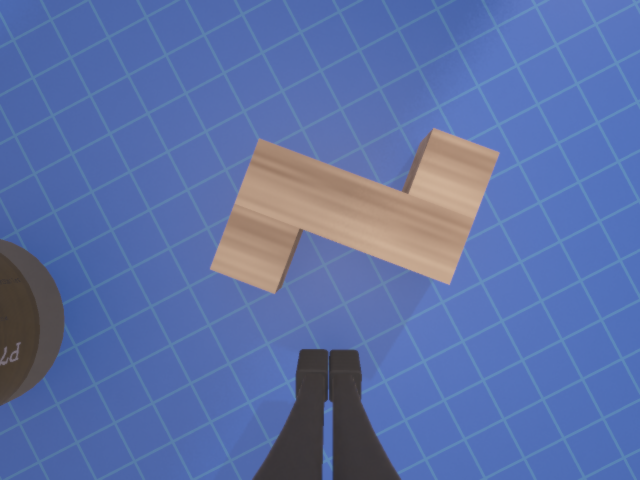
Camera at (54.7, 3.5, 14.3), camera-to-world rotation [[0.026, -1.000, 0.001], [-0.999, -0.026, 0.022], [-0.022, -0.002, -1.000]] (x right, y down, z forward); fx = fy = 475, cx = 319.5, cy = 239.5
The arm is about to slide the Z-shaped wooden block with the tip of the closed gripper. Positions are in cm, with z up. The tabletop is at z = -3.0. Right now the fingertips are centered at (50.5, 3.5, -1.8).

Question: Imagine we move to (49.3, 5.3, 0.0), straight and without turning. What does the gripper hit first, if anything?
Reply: Nothing

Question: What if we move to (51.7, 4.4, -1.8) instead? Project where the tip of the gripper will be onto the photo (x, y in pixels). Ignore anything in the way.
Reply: (301, 327)
